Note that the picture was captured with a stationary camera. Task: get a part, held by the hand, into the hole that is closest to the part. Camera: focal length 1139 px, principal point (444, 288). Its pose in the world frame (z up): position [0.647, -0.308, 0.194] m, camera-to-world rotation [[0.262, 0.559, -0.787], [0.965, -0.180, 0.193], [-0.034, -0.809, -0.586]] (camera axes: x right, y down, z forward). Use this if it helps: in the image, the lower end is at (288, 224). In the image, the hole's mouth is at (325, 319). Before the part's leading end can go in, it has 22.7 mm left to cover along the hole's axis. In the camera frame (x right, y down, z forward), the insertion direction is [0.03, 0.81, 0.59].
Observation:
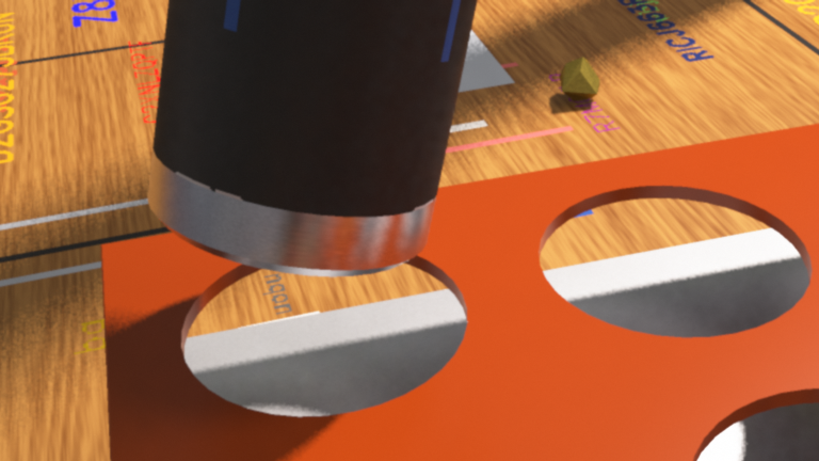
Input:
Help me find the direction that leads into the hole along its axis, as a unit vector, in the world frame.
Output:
[0.00, 0.00, -1.00]

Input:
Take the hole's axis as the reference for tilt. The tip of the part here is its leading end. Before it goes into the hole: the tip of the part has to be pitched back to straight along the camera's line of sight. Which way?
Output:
Away from the lens

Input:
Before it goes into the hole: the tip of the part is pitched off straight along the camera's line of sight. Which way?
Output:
Toward the lens

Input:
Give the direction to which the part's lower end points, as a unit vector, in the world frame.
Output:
[0.16, -0.28, -0.95]

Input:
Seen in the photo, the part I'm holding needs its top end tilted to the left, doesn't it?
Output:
Yes

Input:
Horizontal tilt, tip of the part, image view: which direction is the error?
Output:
Left

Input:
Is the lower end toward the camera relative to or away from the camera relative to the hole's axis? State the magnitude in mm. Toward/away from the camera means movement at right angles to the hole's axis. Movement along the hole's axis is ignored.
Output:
Toward, 0.4 mm

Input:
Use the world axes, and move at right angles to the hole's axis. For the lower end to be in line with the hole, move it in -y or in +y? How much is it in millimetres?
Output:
+y, 4.4 mm
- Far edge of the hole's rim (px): (314, 242)
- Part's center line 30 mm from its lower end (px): (314, 60)
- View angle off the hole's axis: 53.0°
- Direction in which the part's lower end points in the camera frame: [-0.20, 0.91, 0.37]
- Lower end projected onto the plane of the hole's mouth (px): (302, 324)
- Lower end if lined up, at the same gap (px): (313, 220)
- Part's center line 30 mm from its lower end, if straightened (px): (268, 70)
